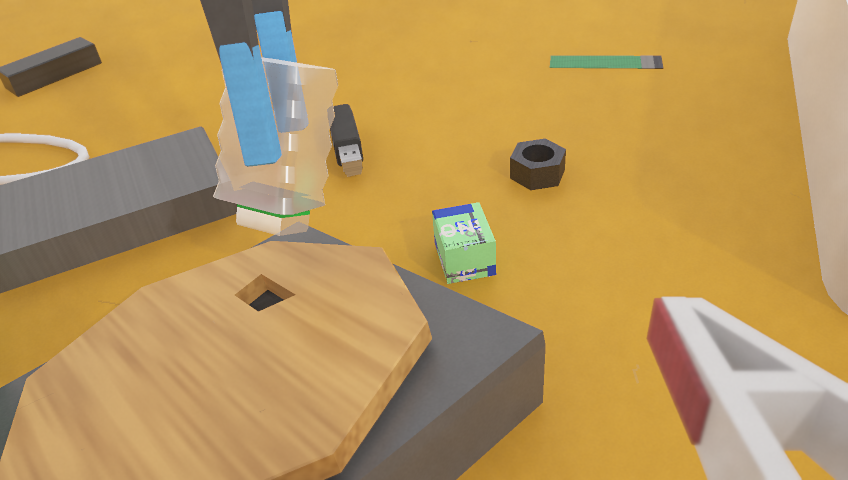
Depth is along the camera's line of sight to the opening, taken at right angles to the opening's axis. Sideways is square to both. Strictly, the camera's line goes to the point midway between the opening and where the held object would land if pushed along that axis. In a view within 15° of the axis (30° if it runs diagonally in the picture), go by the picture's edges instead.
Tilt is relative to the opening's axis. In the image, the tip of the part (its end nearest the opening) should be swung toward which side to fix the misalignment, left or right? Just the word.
right
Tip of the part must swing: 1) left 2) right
2
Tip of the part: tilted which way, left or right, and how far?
25° to the left
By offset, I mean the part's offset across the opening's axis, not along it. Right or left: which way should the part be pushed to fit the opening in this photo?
It should be pushed to the left.
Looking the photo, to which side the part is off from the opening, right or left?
Right
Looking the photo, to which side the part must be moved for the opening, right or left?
Left
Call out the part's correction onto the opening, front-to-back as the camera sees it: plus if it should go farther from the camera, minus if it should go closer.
-9.0 mm
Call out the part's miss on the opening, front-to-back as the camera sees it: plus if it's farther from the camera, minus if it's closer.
+9.0 mm
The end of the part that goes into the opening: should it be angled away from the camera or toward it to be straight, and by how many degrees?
Away from the camera, 6°
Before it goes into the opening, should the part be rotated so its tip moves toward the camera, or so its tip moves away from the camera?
It should be rotated so its tip moves away from the camera.
